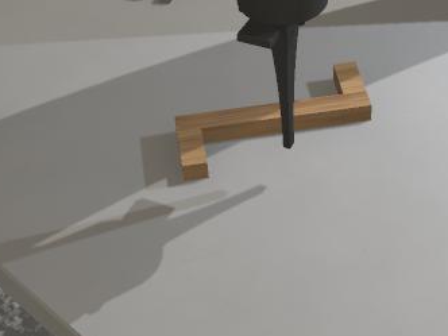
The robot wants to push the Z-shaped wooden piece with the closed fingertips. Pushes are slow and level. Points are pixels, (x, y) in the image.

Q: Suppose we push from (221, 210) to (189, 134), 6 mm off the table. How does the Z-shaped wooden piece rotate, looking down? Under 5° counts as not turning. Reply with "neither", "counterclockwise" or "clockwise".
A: clockwise
